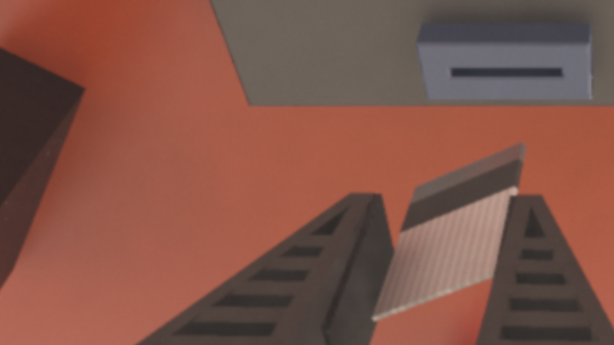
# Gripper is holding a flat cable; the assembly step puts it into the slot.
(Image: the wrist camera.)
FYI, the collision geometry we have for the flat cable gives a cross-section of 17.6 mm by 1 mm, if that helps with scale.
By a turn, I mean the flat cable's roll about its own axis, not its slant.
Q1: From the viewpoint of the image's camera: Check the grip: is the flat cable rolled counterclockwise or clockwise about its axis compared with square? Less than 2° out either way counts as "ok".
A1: Counterclockwise
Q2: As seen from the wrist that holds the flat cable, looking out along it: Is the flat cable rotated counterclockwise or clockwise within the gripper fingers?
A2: Counterclockwise
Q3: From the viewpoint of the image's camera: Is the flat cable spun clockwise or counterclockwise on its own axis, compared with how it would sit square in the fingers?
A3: Counterclockwise
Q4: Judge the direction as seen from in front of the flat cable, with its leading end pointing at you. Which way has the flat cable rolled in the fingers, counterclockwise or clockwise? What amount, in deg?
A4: Clockwise, 26.4°
